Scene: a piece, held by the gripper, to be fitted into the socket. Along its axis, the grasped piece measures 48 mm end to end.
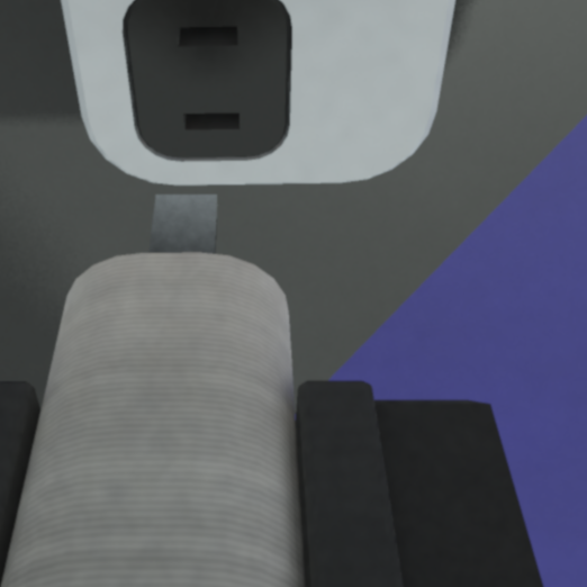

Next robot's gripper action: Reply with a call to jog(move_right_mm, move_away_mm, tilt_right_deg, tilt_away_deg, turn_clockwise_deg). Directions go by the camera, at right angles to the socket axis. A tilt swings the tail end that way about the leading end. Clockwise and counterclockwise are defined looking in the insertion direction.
jog(1.2, -5.5, 0, 0, -1)
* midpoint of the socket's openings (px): [209, 80]
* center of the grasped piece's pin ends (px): [189, 242]
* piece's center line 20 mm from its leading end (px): [179, 395]
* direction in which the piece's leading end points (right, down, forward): [0.00, -0.64, 0.77]
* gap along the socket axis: 24.5 mm
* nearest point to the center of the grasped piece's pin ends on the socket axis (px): [202, 204]
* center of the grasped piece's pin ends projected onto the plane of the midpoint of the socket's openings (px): [198, 115]
